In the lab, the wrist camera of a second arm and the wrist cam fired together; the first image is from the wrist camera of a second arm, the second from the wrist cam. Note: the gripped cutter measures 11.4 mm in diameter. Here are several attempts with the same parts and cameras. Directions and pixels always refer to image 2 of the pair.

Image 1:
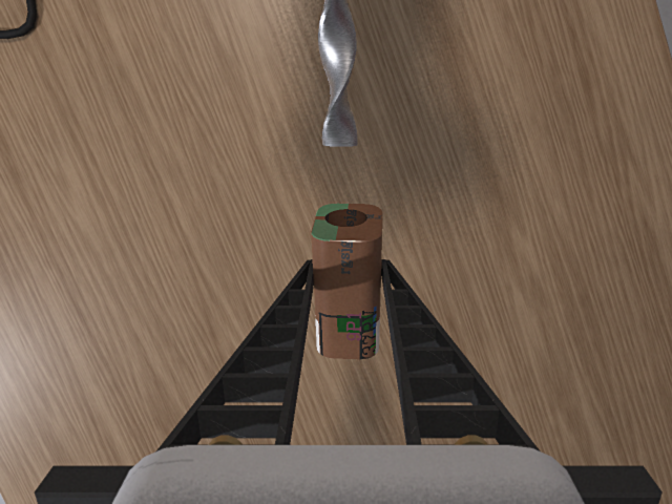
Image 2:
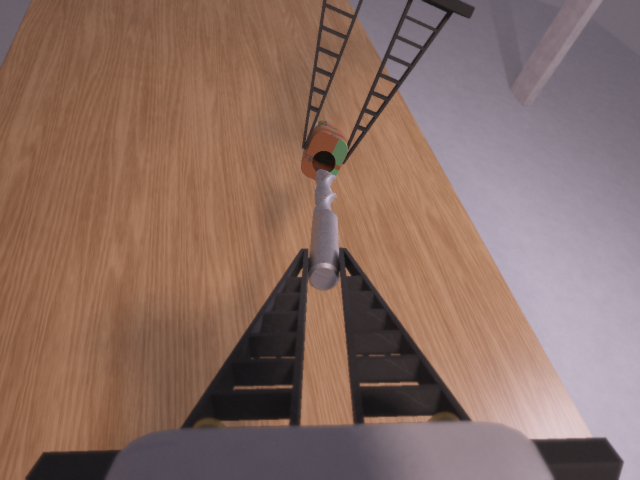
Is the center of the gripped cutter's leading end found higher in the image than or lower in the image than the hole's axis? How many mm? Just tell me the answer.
Lower, 1.6 mm
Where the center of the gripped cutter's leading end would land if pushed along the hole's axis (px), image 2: [325, 165]
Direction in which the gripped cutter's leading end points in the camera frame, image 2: [0.00, -0.45, 0.89]

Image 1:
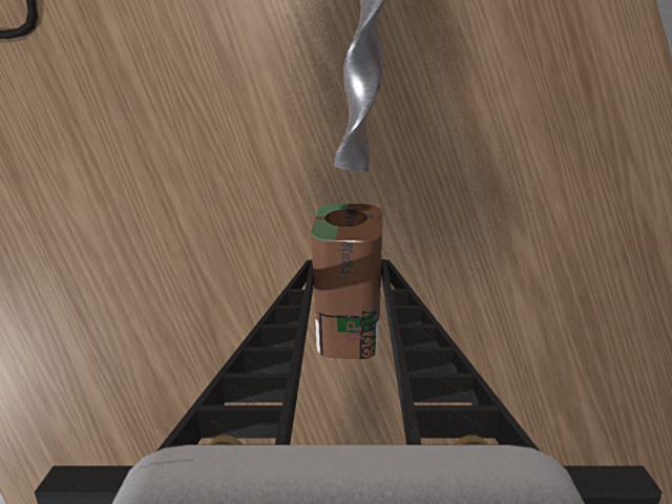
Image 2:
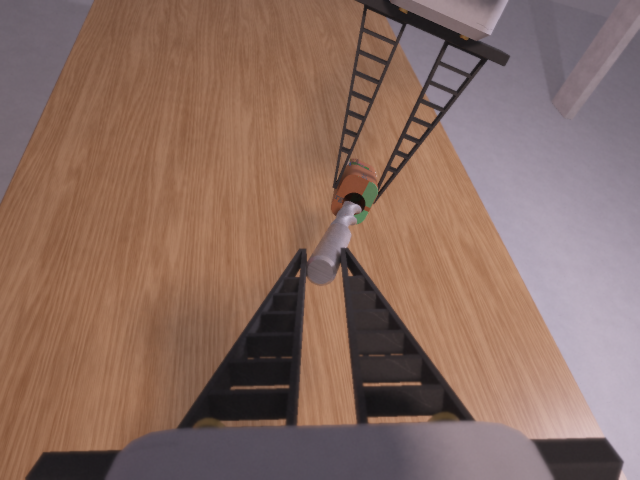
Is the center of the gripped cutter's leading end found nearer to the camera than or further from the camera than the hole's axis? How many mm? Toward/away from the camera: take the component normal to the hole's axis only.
Nearer, 3.6 mm
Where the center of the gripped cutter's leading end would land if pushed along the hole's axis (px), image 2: [352, 198]
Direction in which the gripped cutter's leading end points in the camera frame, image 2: [0.14, -0.27, 0.95]
